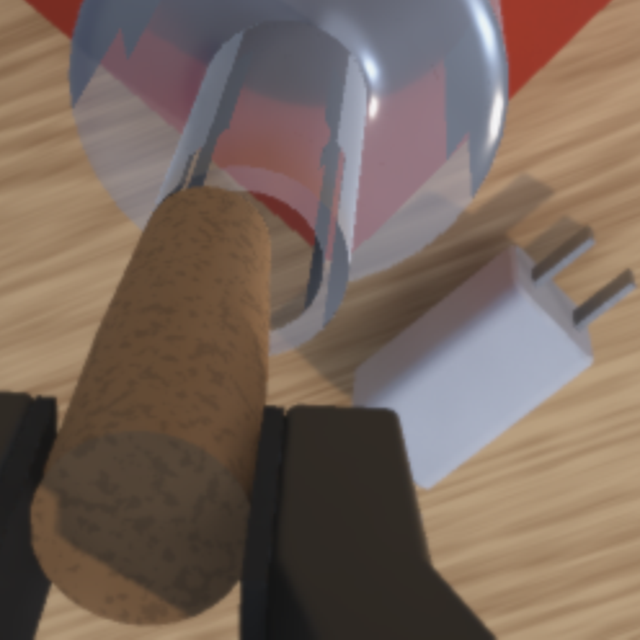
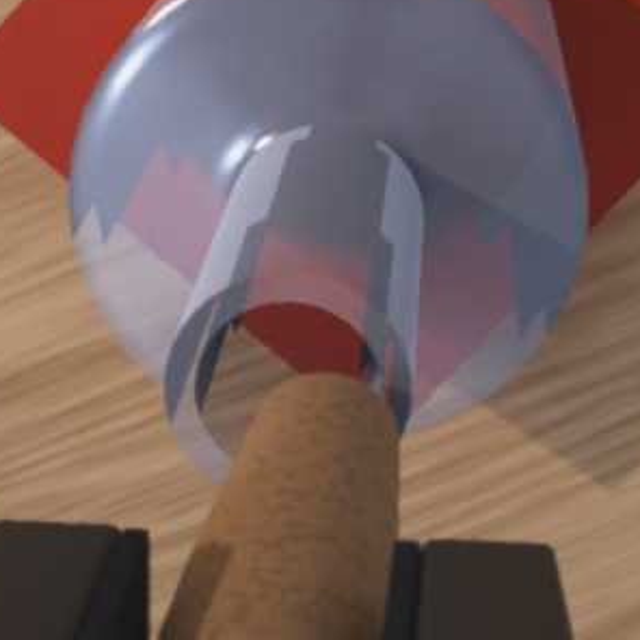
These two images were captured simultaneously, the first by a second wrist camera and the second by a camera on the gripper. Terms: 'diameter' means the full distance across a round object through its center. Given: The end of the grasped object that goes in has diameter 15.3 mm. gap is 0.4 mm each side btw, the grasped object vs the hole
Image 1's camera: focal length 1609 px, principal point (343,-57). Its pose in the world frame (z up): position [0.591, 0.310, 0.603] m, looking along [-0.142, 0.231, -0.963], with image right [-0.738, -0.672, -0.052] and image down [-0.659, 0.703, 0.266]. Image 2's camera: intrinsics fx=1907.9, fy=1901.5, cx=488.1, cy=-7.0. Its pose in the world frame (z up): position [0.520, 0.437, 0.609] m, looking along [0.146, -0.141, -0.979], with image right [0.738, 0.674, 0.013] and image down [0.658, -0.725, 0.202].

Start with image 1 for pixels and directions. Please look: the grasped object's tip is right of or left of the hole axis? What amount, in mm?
left, 4.1 mm
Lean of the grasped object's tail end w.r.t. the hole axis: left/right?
right
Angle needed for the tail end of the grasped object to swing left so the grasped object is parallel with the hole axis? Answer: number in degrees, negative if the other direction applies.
1.8
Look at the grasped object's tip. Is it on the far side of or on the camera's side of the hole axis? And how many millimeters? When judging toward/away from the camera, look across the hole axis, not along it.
camera's side, 2.5 mm
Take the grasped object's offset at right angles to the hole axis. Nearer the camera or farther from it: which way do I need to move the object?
Farther from it.
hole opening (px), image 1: (244,263)
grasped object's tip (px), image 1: (206,245)
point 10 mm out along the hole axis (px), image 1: (232,311)
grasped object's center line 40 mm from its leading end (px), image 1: (152,482)
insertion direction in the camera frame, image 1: [0.05, -0.27, 0.96]
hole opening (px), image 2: (288,390)
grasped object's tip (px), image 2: (325,442)
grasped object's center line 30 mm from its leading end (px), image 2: (281,628)
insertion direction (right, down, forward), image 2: [-0.01, -0.20, 0.98]
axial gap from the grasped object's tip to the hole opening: 3.0 mm
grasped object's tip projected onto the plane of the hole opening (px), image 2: (327,427)
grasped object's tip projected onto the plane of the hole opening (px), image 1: (210,232)
